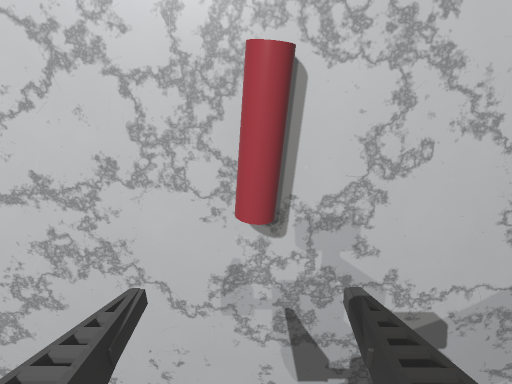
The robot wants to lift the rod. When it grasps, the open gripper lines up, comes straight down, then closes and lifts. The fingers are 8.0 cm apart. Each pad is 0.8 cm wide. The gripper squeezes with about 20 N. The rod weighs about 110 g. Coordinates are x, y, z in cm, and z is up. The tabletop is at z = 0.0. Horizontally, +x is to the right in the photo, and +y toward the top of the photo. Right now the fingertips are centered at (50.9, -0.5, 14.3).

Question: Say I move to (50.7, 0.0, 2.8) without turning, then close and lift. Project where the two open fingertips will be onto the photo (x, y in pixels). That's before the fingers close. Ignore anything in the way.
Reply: (199, 187) and (304, 185)

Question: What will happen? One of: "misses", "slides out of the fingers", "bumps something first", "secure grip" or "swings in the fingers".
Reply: slides out of the fingers

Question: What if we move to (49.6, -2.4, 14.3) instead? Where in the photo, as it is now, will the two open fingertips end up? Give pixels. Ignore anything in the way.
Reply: (123, 329) and (308, 329)

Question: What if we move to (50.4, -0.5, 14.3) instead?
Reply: (135, 295) and (331, 294)
